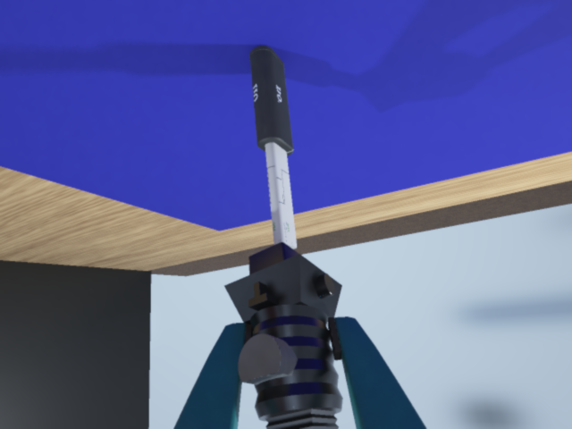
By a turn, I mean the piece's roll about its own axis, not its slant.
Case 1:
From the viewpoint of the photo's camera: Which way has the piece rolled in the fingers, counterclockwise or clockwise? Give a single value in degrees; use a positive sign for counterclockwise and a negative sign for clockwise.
+31
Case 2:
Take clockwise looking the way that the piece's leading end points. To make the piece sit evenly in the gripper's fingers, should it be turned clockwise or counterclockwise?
clockwise
